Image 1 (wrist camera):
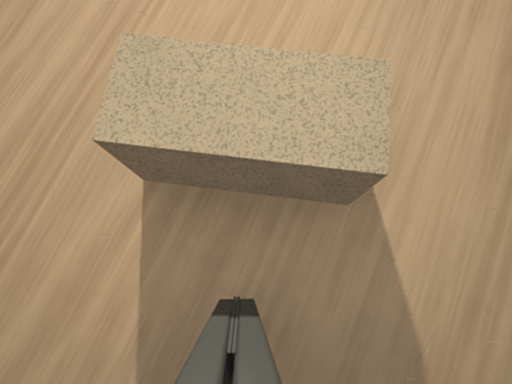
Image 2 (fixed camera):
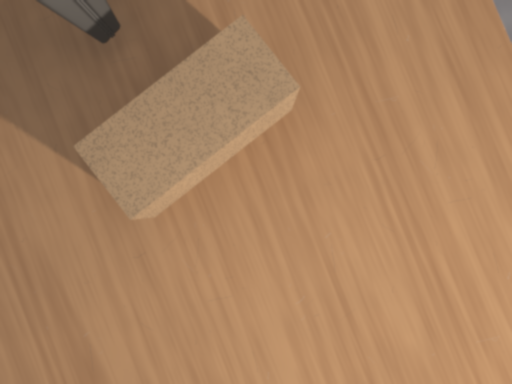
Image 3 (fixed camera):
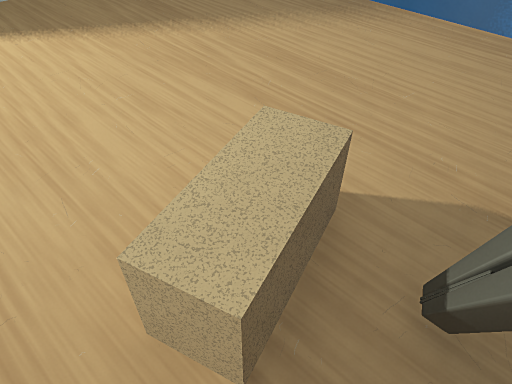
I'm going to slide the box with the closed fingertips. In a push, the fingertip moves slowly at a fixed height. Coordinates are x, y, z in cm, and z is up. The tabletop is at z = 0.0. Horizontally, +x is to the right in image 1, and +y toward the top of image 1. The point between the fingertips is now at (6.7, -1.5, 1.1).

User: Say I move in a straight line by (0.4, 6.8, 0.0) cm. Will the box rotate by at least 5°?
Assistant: No.
